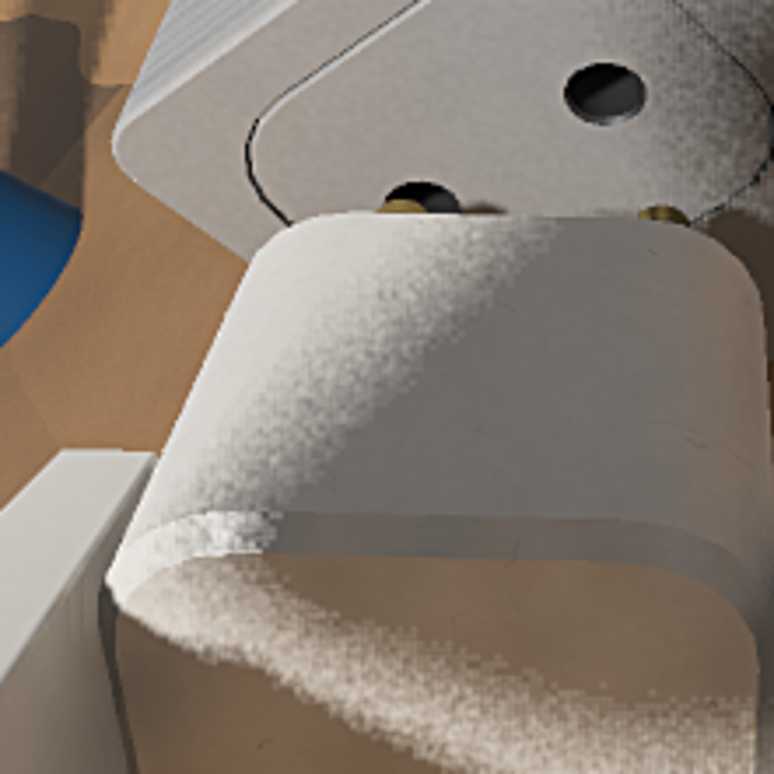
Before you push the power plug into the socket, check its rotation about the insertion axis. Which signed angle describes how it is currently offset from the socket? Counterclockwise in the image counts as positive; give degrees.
-39.4°
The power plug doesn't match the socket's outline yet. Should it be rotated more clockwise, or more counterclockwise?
It should be rotated more counterclockwise.
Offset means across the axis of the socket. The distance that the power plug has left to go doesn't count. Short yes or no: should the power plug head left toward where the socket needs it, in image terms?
Yes
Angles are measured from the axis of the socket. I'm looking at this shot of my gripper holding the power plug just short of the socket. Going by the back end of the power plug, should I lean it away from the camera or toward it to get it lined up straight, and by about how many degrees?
Away from the camera, 10.4°
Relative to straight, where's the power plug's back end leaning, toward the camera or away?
It's leaning toward the camera.
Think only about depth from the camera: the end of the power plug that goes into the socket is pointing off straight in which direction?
Away from the camera
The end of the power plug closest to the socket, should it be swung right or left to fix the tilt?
It should be swung left.
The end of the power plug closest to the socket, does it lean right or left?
It leans right.
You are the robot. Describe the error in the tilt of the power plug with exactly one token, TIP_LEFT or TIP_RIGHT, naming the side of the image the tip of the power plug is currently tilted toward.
TIP_RIGHT
